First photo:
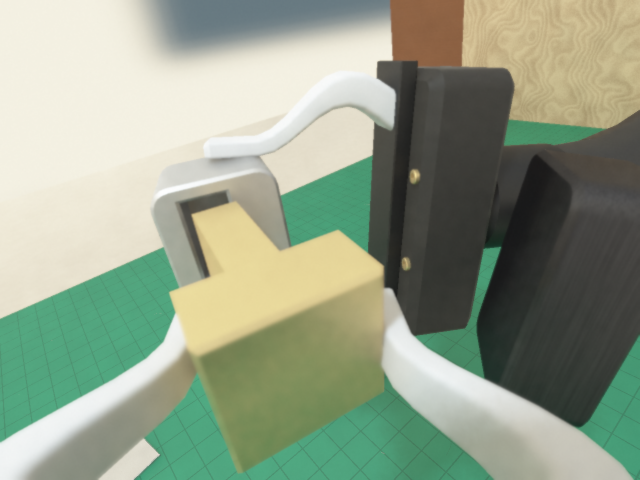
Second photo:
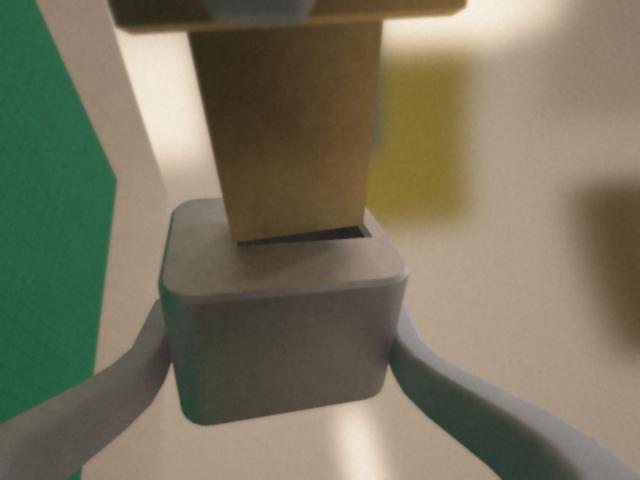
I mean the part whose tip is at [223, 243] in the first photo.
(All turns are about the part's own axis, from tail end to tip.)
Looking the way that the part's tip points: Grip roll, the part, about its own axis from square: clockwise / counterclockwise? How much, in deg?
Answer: 8 degrees counterclockwise

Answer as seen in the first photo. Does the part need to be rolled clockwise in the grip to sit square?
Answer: yes

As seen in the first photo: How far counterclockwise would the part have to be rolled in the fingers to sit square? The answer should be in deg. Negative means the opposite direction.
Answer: -8
